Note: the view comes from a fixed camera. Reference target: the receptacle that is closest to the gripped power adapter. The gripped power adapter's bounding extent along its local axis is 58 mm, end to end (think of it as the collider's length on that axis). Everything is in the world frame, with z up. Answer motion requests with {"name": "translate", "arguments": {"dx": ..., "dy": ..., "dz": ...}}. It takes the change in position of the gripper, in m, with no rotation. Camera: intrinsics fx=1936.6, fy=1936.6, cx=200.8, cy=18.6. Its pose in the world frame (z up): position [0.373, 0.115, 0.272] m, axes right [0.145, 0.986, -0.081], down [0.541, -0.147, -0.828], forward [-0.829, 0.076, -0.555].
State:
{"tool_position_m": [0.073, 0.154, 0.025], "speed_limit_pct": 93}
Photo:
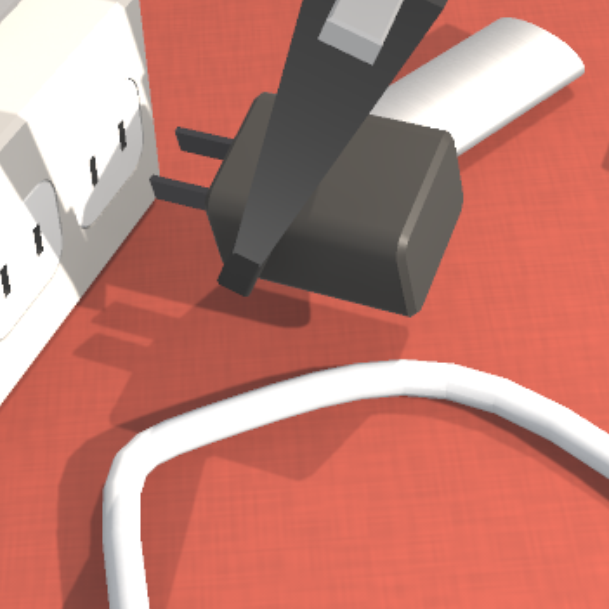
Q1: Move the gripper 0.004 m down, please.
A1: {"name": "translate", "arguments": {"dx": 0.000, "dy": 0.000, "dz": -0.004}}
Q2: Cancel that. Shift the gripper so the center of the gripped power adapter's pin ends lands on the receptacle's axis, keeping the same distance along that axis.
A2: {"name": "translate", "arguments": {"dx": 0.000, "dy": 0.000, "dz": -0.001}}
